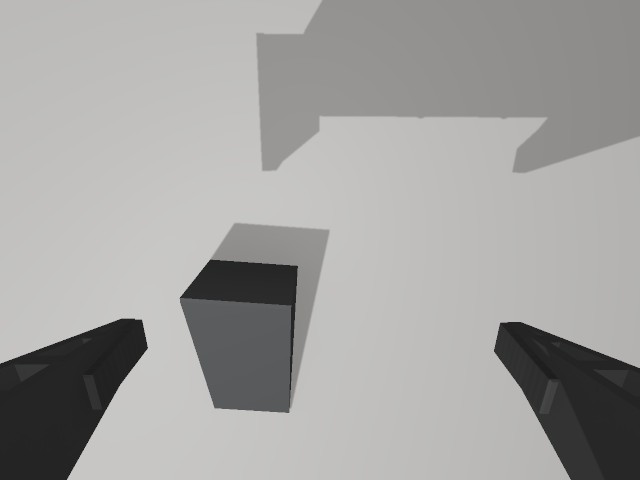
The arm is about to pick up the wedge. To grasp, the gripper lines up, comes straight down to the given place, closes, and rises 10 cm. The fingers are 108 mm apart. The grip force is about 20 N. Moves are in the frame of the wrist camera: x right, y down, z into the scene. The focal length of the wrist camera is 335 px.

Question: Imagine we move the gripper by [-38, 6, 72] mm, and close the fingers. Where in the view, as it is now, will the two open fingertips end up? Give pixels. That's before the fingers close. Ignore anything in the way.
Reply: [144, 306] and [350, 308]

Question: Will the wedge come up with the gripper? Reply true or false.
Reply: true

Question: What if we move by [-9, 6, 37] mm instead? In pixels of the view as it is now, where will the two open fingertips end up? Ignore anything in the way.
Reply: [170, 322] and [428, 324]

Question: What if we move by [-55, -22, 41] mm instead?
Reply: [67, 256] and [317, 258]

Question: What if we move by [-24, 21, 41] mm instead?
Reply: [139, 356] and [390, 359]

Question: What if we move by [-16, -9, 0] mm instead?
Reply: [94, 303] and [444, 306]

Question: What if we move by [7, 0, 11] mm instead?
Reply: [181, 324] and [499, 327]

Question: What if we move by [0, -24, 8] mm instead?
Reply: [158, 256] and [483, 258]

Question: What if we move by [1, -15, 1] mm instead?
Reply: [148, 285] and [497, 288]
